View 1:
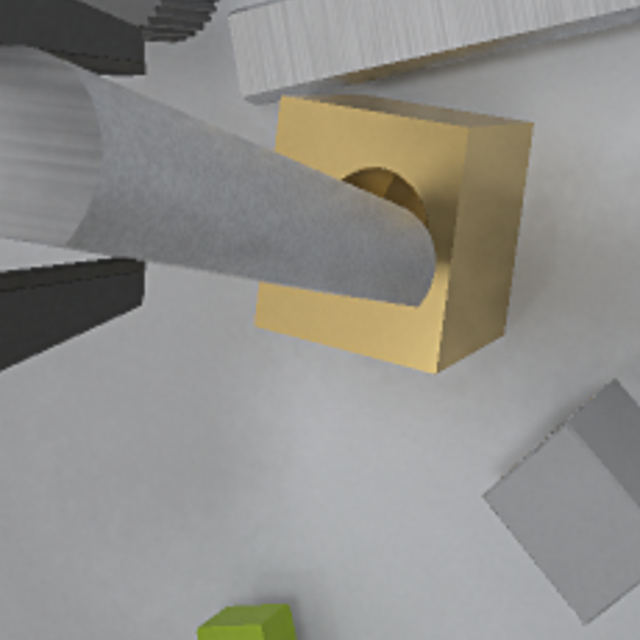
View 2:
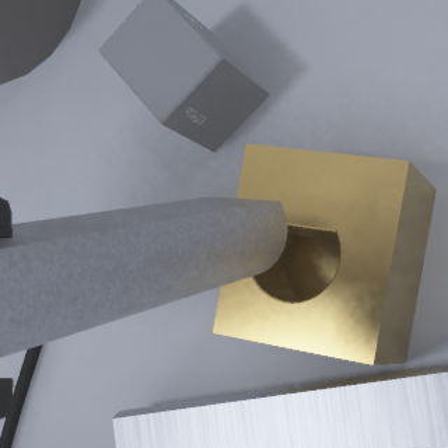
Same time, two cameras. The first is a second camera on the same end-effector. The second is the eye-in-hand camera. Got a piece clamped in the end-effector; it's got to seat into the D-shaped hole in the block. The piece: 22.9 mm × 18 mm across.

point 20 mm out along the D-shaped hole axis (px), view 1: (321, 240)

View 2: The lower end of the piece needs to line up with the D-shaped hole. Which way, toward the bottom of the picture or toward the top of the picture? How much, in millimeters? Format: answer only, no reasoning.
down, 2 mm

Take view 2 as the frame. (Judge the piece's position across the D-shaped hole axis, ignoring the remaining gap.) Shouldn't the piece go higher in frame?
No
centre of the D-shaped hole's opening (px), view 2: (293, 253)

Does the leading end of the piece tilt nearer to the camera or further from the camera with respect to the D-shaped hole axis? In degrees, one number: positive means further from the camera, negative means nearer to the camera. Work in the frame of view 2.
-2.1

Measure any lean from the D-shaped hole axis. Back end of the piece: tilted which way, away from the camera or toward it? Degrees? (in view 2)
Away from the camera, 2.1°
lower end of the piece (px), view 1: (375, 264)

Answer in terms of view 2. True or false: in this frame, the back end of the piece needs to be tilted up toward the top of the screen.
True

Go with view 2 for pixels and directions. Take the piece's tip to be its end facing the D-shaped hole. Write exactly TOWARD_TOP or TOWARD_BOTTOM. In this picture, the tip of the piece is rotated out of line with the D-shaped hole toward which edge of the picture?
TOWARD_TOP
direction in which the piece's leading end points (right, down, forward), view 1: [0.27, 0.20, 0.94]
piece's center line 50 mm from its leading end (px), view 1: (252, 231)
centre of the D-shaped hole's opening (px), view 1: (372, 227)

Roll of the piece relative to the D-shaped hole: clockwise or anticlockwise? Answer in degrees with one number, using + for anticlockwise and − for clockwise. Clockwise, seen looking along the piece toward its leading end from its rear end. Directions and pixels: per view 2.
+3.9

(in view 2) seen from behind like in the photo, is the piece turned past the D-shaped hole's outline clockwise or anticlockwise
anticlockwise
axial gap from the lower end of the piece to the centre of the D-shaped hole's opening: 14 mm
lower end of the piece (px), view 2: (242, 227)

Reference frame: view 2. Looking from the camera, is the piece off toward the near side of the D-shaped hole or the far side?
Far side

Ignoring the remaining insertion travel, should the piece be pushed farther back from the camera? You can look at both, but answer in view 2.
No.
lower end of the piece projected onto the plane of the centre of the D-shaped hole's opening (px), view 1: (408, 253)
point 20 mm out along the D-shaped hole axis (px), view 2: (263, 243)
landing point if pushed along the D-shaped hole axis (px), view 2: (264, 234)
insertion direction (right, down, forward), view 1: [0.39, -0.04, 0.92]

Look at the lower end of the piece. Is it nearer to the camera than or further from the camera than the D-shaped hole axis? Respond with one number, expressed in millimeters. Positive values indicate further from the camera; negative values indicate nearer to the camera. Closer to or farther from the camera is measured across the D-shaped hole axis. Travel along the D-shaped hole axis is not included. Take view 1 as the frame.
-6

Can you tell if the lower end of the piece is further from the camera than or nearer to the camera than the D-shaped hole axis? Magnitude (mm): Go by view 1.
nearer, 6 mm
